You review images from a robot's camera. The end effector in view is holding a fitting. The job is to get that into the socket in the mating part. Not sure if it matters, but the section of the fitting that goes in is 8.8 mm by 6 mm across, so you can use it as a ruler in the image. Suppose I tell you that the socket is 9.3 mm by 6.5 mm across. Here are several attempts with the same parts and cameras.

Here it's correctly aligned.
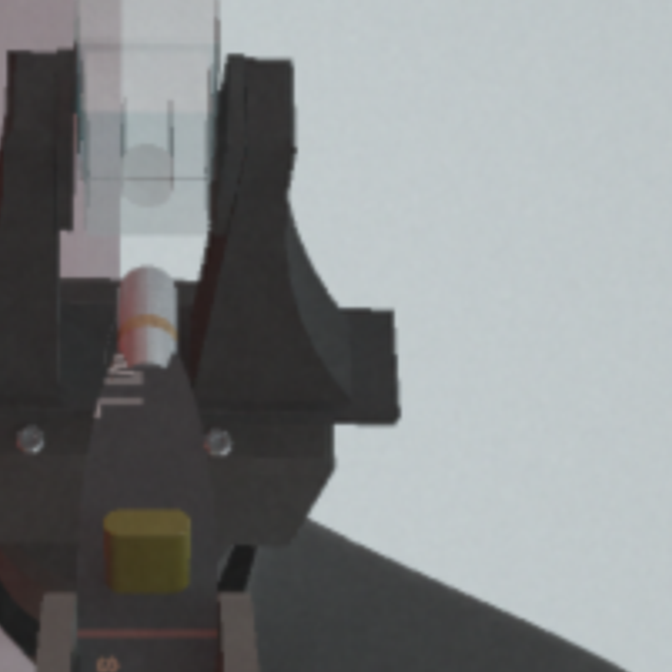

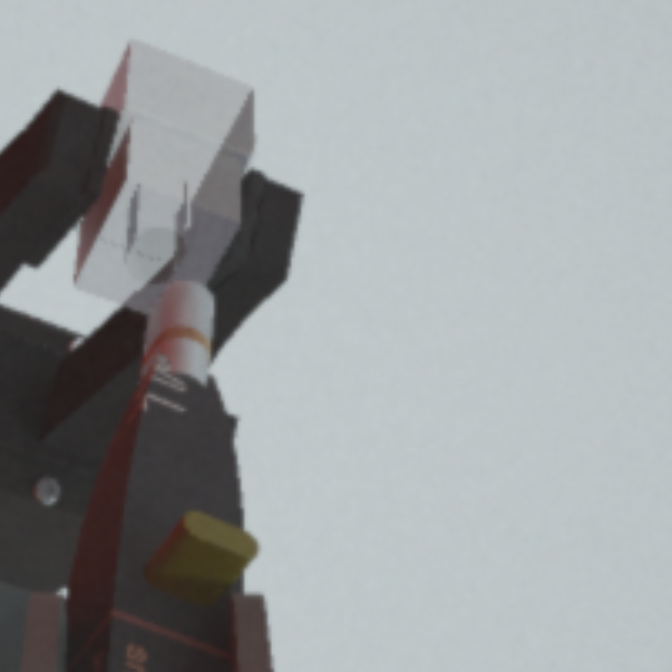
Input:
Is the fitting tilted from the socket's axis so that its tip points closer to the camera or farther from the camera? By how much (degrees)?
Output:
1 degree farther
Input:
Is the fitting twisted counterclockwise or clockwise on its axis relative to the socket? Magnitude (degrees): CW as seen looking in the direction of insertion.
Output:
3 degrees clockwise
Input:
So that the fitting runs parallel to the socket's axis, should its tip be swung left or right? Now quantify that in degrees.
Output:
3 degrees left
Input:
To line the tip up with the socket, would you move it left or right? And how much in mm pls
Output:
3 mm left
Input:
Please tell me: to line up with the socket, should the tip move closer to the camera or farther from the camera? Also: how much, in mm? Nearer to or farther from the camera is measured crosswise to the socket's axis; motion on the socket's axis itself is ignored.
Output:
8 mm farther
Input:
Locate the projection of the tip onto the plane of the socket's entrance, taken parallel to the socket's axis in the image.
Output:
(184, 201)
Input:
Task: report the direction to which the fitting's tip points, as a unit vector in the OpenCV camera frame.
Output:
[0.08, -0.67, 0.74]

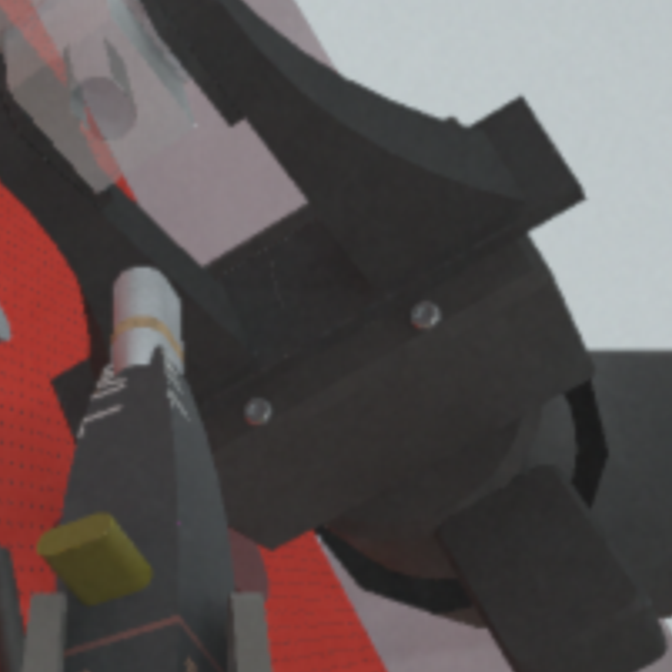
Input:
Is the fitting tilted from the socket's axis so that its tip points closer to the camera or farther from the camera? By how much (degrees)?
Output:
4 degrees closer
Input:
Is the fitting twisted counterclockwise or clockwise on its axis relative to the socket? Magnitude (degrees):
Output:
8 degrees clockwise
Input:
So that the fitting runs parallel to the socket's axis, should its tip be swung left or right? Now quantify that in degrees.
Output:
7 degrees left
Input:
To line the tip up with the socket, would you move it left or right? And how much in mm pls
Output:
1 mm left
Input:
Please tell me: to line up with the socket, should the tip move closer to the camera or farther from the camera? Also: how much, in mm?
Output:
8 mm closer
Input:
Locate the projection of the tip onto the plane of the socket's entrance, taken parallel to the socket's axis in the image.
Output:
(120, 165)
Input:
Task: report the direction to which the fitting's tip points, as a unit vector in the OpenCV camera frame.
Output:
[0.00, -0.70, 0.72]

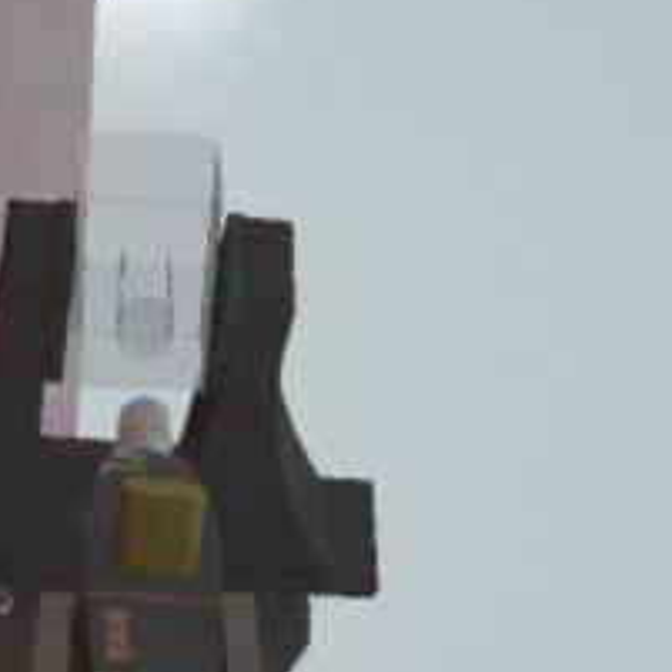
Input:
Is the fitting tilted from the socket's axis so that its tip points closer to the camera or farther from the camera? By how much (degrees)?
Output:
15 degrees farther
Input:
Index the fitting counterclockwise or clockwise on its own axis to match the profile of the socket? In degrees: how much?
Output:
3 degrees counterclockwise
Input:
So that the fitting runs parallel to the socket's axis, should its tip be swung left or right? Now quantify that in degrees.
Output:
0 degrees
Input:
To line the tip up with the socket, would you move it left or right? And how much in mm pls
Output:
0 mm
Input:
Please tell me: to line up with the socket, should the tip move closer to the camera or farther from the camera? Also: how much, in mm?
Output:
7 mm closer
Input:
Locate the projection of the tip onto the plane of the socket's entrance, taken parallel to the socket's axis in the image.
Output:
(142, 376)
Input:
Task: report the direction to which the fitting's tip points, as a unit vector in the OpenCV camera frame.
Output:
[-0.01, -0.37, 0.93]

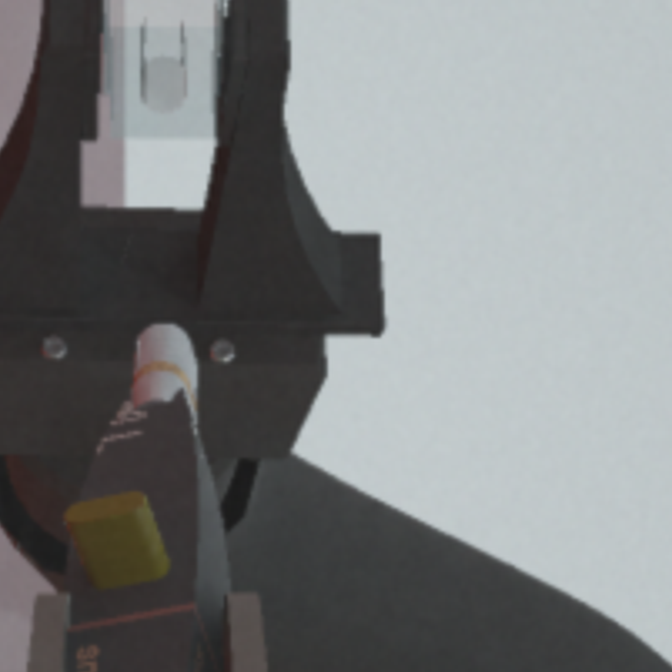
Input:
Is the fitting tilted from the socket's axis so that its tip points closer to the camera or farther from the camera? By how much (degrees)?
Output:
10 degrees farther
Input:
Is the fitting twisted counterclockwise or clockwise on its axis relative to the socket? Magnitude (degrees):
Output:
16 degrees counterclockwise
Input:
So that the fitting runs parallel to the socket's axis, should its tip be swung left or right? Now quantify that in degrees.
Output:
2 degrees left
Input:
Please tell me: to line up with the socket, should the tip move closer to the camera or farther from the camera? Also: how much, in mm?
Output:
0 mm
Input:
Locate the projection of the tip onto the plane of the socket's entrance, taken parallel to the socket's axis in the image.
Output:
(163, 86)
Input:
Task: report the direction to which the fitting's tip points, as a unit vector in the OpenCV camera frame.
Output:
[0.05, -0.56, 0.83]

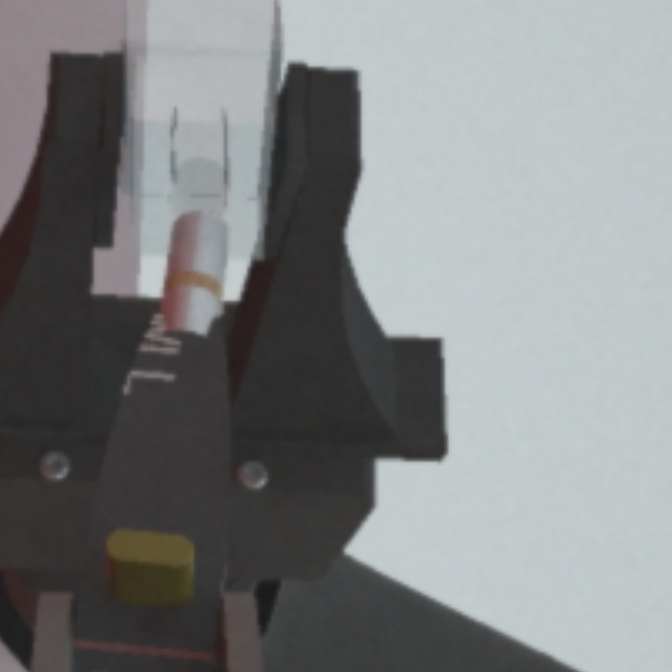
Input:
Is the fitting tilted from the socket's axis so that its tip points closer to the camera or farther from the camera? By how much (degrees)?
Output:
11 degrees closer
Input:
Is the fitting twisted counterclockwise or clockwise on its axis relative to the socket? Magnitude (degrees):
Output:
1 degree counterclockwise
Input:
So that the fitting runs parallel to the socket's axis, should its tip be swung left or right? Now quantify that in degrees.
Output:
6 degrees left
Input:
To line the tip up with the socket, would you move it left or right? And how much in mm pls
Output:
0 mm
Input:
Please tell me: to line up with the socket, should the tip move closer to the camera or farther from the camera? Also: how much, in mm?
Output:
2 mm farther
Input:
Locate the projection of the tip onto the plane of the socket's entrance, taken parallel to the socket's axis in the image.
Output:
(200, 179)
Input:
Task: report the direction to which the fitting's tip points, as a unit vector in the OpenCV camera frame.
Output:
[0.12, -0.82, 0.56]

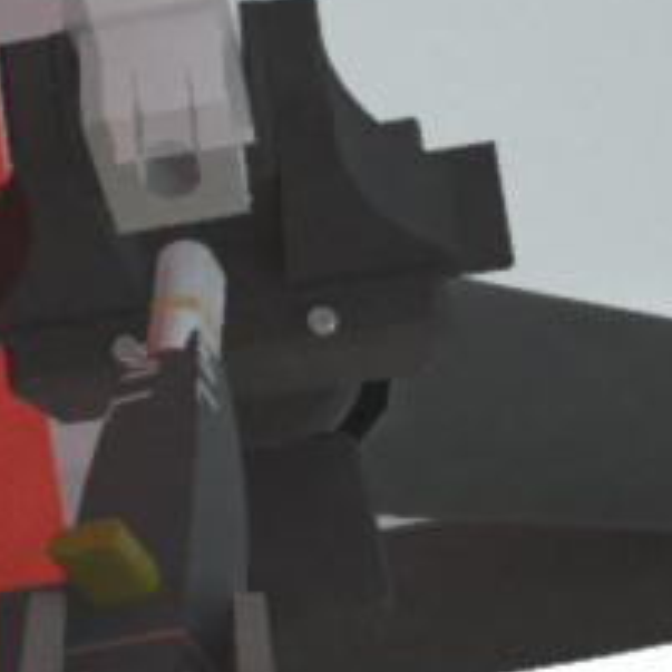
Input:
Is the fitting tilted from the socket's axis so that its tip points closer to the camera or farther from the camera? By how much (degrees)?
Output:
9 degrees farther
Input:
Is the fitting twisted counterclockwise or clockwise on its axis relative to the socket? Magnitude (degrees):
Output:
15 degrees counterclockwise
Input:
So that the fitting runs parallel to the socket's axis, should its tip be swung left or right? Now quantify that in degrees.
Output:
8 degrees left
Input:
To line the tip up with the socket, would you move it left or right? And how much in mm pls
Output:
2 mm left
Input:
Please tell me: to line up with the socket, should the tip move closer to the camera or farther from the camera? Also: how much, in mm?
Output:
4 mm closer
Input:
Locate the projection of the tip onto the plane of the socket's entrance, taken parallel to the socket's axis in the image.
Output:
(186, 195)
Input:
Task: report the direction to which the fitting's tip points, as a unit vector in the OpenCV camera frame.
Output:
[0.09, -0.76, 0.65]
